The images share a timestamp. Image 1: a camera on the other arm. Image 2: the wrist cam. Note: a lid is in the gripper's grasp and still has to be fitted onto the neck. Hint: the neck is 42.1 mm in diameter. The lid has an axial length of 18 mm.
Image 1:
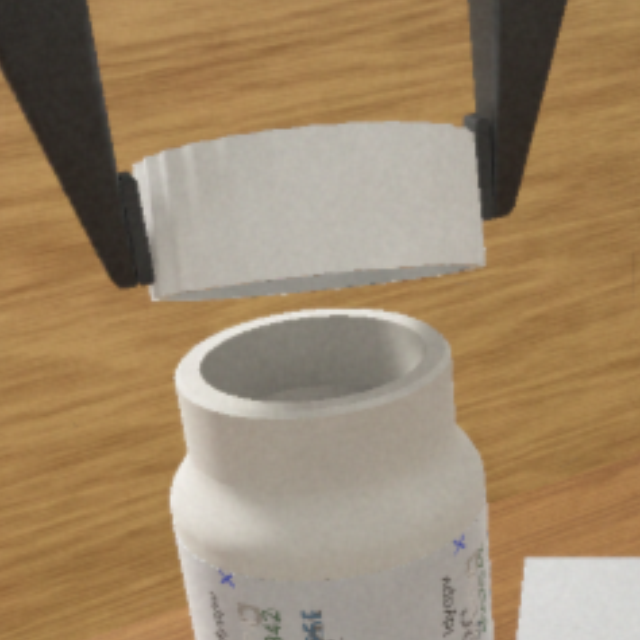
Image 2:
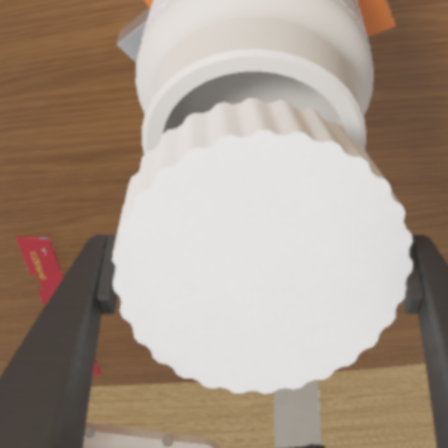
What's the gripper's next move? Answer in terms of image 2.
Swing the lid's back end 5° left and 21° to the far side, pivoting on its leading end. Shift the lid 7.1 mm to the near side. Then guide it straight on.
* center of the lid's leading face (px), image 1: (319, 283)
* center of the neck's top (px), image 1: (312, 355)
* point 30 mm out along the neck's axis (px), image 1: (288, 153)
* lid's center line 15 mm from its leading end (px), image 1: (306, 174)
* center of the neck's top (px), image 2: (253, 148)
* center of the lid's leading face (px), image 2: (255, 227)
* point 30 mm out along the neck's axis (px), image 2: (252, 273)
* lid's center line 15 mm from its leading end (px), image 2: (263, 268)
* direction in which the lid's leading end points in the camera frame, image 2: [-0.10, -0.45, 0.89]
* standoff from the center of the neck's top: 13.4 mm
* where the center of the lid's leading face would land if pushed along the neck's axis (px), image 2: (255, 176)
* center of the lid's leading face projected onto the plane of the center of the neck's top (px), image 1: (329, 371)
